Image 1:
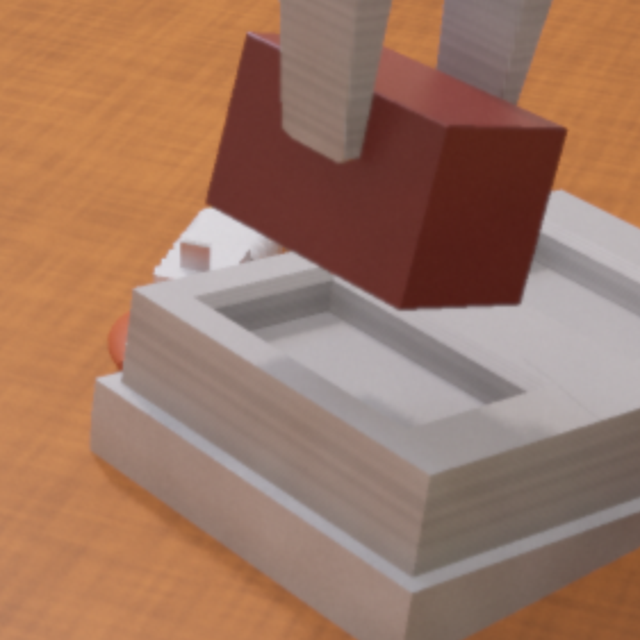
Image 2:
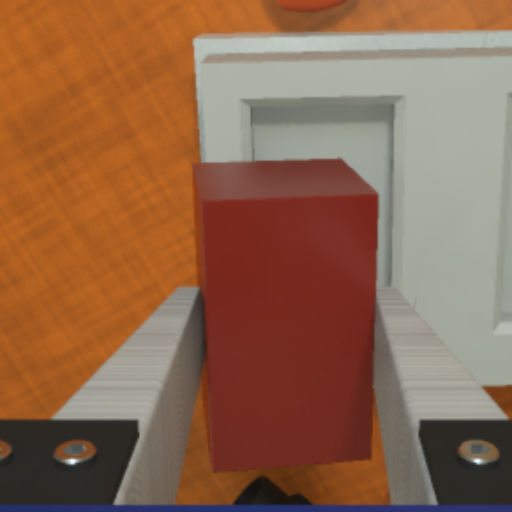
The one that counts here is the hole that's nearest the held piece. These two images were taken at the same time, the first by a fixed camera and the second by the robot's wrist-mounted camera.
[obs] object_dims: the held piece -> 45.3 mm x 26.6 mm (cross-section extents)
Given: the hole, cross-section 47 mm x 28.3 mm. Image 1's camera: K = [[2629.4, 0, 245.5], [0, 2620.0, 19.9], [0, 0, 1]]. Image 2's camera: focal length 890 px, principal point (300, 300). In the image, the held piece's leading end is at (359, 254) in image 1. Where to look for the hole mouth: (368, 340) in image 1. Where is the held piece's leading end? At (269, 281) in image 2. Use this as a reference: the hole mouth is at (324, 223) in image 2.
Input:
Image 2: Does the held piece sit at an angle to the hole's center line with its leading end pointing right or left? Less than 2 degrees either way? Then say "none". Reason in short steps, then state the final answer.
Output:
Leading end at (269, 281)
20 mm back along its center line: (284, 319)
If it were straight, that would be at (265, 323)
The difference has a component of 18.9 px right
At about 6.06 px/mm, that's 18.9 / 6.06 = 3.1 mm
Its rear end leans asin(3.1 / 20) = 9° that way, so its leading end points left
Final answer: left

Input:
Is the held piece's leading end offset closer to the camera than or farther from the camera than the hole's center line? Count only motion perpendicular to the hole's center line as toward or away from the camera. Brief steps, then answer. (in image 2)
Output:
Image 2: leading end at (269, 281), hole at (324, 223)
Image 1: leading end at (359, 254), hole at (368, 340)
Let g be the gap along the axis, d the offset away from image 2's camera, and s the offset to the right in image 2
s ≈ -10.6 mm
In image 2 it looks 9.7 mm out along the axis: 0.29 g + 0.95 d + 0.1 s = 9.7
In image 1 it looks 12.9 mm out along the axis: 0.91 g - 0.29 d + 0.3 s = 12.9
Solving: g = 19.4 mm, d = 5.4 mm
Final answer: farther

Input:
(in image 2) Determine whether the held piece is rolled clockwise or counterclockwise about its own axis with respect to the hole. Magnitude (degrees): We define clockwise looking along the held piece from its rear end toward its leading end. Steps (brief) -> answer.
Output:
Across its leading end, its midline runs from (197, 285) to (339, 277)
Matched to the hole, that would run from (197, 286) to (339, 276)
So it's rolled about 1° clockwise
Final answer: clockwise, 1 degree

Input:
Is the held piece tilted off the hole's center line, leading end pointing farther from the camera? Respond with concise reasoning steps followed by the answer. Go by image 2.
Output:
Leading end at (269, 281)
20 mm back along its center line: (284, 319)
If it were straight, that would be at (265, 323)
The difference has a component of 3.2 px closer to the camera
At about 5.58 px/mm, that's 3.2 / 5.58 = 0.6 mm
Its rear end leans asin(0.6 / 20) = 2° that way, so its leading end points farther from the camera
Final answer: yes
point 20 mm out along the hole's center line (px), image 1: (387, 227)
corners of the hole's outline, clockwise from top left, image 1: (209, 299), (334, 269), (533, 382), (407, 420)
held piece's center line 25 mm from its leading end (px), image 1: (398, 102)
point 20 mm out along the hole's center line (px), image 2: (326, 254)
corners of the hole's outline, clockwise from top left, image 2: (249, 109), (395, 105), (391, 327), (259, 330)
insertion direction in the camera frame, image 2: [0.00, -0.37, 0.93]
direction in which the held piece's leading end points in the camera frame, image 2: [-0.16, -0.34, 0.93]
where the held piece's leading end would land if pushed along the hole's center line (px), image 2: (272, 248)
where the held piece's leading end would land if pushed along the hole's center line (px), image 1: (341, 366)
